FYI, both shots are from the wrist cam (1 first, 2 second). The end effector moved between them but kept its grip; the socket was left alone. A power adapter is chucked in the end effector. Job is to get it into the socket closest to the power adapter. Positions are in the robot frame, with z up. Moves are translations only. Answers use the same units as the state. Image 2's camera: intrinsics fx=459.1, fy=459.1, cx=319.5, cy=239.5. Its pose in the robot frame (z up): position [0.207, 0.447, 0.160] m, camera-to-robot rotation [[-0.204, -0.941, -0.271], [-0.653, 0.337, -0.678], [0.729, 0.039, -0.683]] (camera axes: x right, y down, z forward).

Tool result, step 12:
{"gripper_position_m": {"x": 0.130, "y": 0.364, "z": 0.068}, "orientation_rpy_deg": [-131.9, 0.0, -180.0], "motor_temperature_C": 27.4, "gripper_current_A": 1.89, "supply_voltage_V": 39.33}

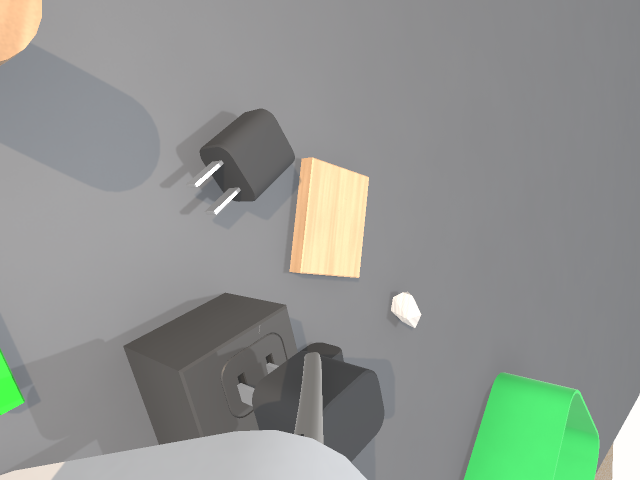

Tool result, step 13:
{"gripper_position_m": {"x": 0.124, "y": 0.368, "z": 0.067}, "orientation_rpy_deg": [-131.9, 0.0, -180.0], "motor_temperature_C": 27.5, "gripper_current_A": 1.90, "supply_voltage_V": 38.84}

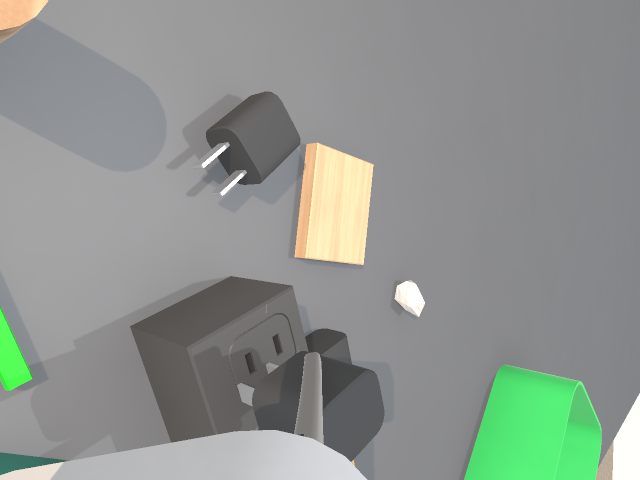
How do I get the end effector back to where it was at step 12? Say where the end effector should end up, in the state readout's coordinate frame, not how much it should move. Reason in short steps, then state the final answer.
Now at {"x": 0.124, "y": 0.368, "z": 0.067}
Move by {"x": 0.006, "y": -0.004, "z": 0.001}
x: 0.124 + 0.006 = 0.130
y: 0.368 - 0.004 = 0.364
z: 0.067 + 0.001 = 0.068
Answer: {"x": 0.130, "y": 0.364, "z": 0.068}
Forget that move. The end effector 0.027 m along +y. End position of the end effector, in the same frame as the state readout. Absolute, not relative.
{"x": 0.124, "y": 0.395, "z": 0.067}
